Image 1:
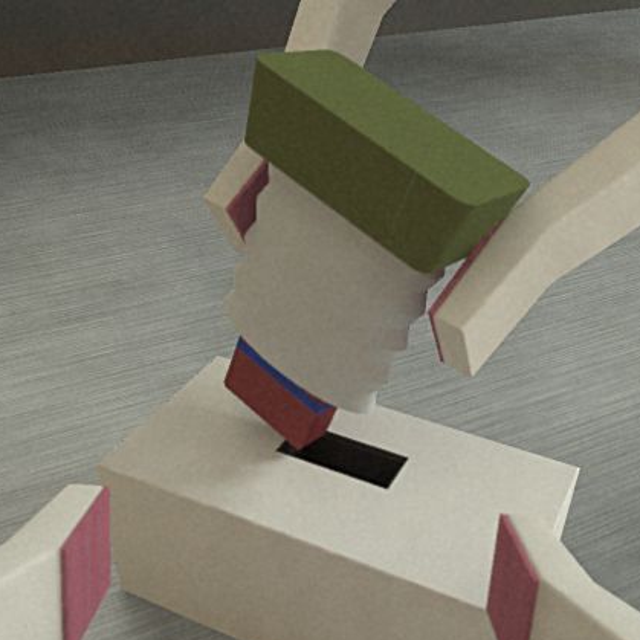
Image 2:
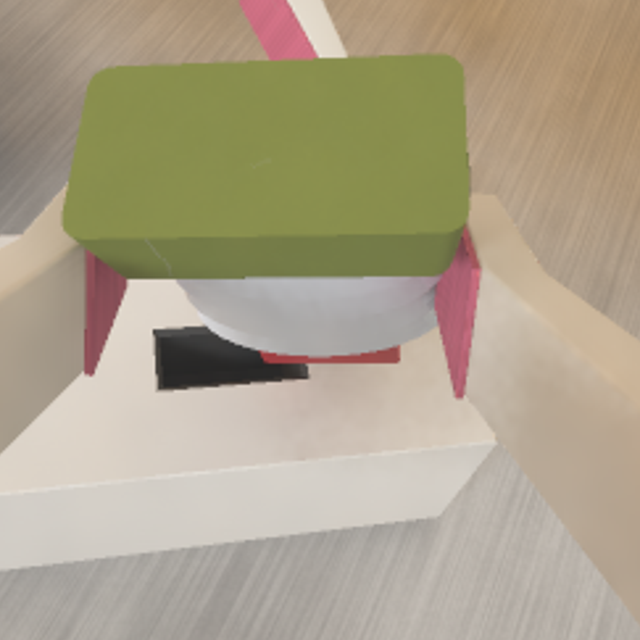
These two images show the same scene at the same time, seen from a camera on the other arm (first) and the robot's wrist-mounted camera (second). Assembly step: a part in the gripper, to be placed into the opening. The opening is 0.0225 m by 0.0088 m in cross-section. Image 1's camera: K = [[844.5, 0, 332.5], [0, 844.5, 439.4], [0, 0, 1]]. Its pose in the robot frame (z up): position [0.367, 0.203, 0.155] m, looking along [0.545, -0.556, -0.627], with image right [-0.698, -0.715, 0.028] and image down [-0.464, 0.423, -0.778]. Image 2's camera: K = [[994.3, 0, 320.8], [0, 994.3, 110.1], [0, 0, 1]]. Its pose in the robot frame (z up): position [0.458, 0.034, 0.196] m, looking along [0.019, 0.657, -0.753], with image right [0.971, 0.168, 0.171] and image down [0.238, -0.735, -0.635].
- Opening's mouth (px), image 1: (342, 454)
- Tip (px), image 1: (273, 411)
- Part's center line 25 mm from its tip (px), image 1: (313, 314)
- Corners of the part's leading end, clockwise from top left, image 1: (224, 386), (249, 374), (321, 435), (297, 450)
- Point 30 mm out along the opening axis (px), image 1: (347, 324)
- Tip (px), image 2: (333, 339)
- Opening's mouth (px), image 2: (231, 354)
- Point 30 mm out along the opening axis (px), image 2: (253, 257)
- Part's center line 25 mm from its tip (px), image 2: (313, 280)
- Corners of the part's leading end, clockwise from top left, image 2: (272, 317), (397, 317), (397, 362), (269, 362)
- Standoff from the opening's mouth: 4 mm
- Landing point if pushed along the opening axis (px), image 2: (329, 351)
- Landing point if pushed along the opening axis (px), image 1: (273, 427)
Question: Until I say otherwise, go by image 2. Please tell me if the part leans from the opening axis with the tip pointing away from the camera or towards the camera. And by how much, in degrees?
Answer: 12° away
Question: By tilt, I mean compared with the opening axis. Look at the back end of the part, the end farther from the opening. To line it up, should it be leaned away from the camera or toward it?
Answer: Away
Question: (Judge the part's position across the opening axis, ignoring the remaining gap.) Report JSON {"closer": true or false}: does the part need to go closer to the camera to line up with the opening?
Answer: {"closer": true}
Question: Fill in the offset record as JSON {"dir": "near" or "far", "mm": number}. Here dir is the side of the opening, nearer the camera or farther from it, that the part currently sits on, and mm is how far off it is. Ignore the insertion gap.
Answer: {"dir": "far", "mm": 6}
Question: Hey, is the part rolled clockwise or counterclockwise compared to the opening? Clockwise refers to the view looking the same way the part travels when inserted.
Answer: Clockwise
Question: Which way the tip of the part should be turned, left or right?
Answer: It should be turned to the left.
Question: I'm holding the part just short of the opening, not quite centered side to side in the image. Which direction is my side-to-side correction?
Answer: Leftward.
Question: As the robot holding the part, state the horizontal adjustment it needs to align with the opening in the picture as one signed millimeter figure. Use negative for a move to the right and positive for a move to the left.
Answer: +15 mm
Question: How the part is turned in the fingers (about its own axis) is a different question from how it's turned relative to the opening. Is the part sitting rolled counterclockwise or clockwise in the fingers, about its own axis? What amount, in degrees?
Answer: 0°
